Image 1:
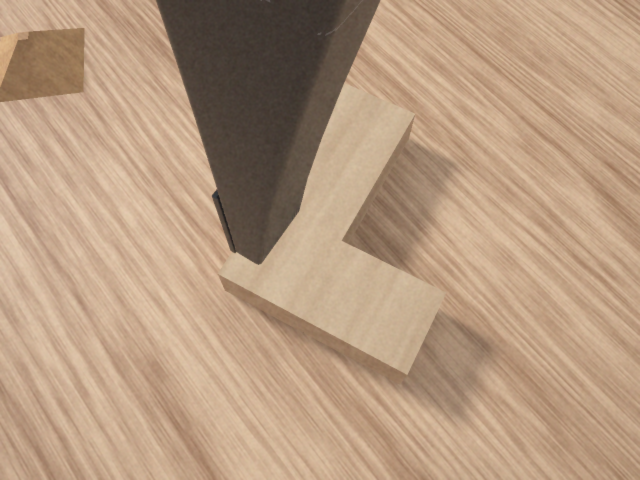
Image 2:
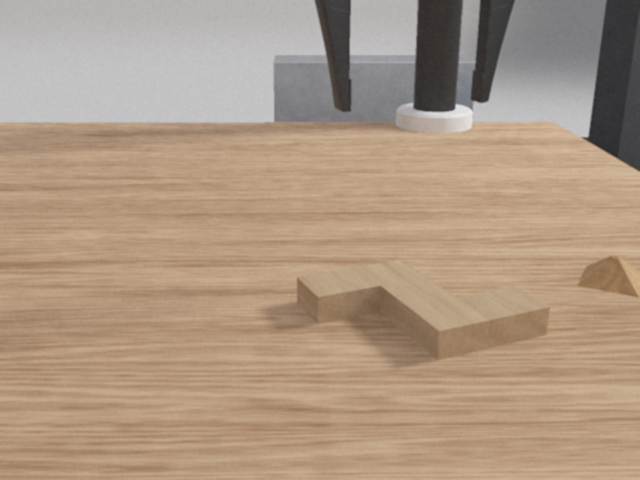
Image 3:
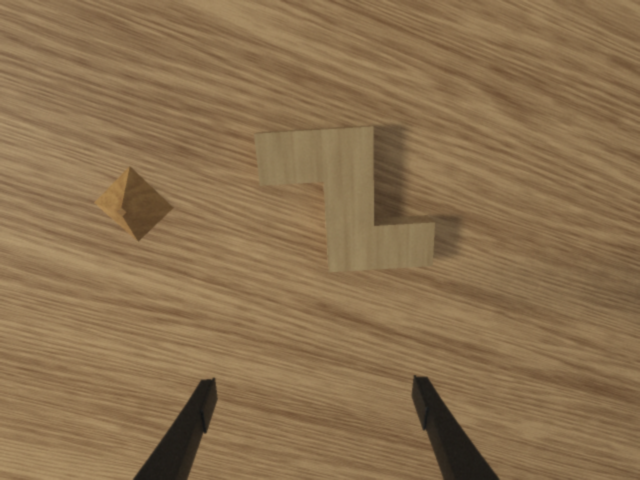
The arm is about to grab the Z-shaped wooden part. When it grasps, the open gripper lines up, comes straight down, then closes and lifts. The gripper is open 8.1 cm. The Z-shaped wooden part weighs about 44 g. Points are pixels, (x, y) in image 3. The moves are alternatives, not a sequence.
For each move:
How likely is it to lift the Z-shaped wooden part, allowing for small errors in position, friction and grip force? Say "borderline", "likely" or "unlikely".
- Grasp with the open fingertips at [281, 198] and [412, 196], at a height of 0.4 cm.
likely
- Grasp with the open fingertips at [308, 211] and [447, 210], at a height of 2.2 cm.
unlikely
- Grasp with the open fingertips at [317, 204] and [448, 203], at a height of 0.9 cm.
likely
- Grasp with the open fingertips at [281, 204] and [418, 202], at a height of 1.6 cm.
borderline
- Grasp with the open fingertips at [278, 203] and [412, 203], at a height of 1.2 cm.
likely
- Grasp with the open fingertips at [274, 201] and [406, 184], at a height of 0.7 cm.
likely
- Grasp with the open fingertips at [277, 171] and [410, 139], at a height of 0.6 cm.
unlikely
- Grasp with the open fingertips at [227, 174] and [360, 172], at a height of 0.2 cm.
unlikely
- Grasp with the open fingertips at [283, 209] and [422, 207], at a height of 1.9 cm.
unlikely
